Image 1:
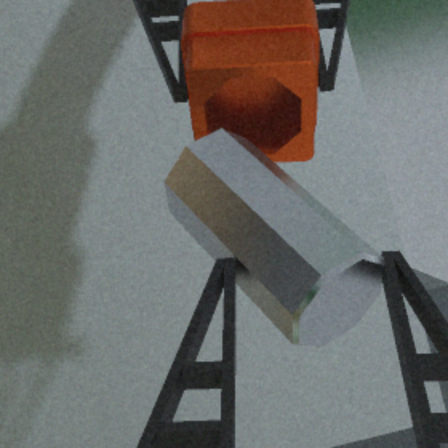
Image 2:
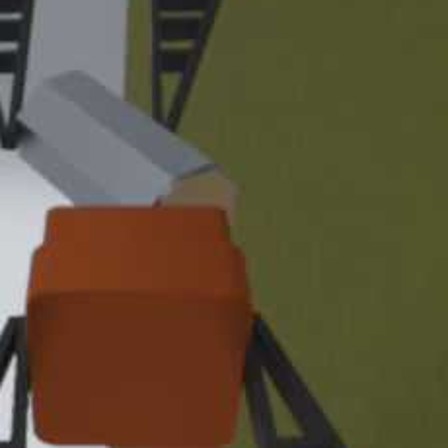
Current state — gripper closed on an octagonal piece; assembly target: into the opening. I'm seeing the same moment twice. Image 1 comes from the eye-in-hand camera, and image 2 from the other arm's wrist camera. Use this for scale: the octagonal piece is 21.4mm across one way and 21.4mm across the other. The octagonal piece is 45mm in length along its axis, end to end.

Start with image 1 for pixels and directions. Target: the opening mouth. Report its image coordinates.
(253, 118)
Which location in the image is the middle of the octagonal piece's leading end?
(206, 173)
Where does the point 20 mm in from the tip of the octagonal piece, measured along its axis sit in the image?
(260, 226)
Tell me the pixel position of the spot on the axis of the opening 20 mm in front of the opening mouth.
(255, 178)
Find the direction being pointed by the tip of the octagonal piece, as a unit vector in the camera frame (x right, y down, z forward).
[-0.57, -0.61, 0.55]
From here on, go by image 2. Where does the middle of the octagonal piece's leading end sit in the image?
(191, 224)
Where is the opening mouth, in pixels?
(133, 277)
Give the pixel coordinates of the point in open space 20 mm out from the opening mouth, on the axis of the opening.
(132, 211)
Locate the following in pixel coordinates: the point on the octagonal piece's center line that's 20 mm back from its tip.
(128, 174)
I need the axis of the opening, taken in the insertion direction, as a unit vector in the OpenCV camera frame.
[-0.06, 0.68, -0.73]
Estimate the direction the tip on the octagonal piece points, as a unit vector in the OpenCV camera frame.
[0.52, 0.58, -0.63]
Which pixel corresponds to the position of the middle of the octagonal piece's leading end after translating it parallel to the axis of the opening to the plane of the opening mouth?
(197, 282)
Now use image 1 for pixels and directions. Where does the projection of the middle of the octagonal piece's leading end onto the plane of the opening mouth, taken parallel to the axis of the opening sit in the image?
(208, 123)
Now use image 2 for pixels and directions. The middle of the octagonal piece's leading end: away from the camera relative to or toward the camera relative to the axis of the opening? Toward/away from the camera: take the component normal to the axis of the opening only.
Away
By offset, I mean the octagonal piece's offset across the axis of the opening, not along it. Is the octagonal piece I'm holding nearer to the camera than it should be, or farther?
It's farther than it should be.
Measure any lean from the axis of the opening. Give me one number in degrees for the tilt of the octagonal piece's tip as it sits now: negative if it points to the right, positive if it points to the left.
-34°
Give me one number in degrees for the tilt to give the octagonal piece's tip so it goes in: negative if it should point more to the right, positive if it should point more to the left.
+34°
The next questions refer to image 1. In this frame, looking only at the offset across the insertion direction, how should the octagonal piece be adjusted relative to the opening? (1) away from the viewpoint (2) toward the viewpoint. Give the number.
2
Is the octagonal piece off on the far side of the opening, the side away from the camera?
Yes
